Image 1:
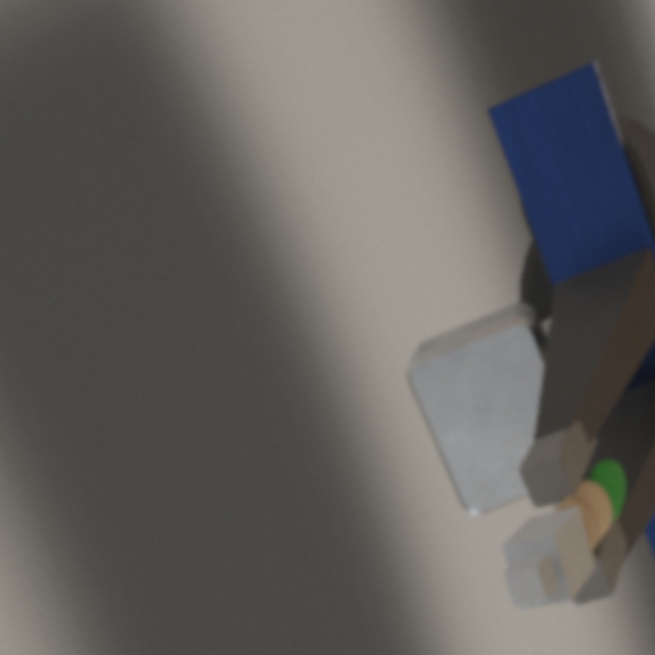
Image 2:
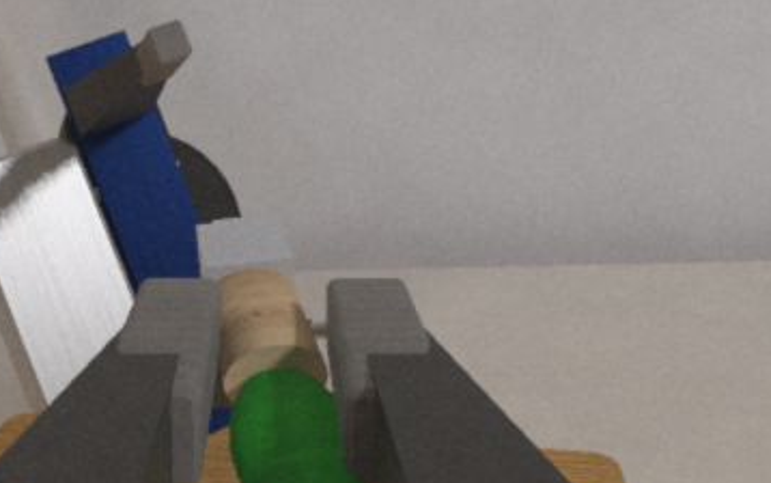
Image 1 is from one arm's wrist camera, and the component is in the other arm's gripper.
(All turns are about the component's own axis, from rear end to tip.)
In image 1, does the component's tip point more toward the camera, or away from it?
toward

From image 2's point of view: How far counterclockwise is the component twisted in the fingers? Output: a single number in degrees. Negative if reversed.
4

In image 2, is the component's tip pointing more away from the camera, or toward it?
away
